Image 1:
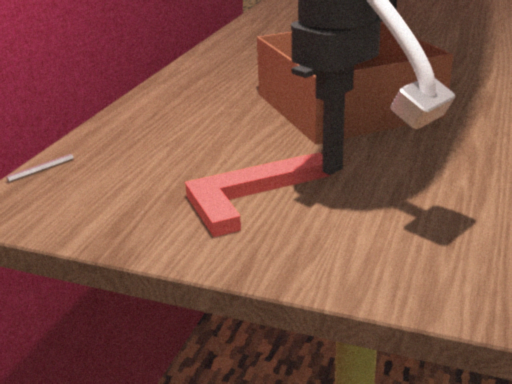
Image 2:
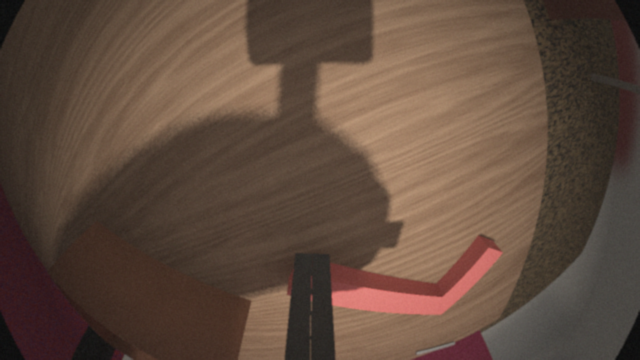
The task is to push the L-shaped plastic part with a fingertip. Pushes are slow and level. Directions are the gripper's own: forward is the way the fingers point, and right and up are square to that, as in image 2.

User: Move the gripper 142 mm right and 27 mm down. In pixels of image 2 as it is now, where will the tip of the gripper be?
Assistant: (478, 269)

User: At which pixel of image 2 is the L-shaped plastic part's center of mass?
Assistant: (412, 288)

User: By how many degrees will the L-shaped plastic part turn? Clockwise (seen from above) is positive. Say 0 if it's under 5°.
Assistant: 9
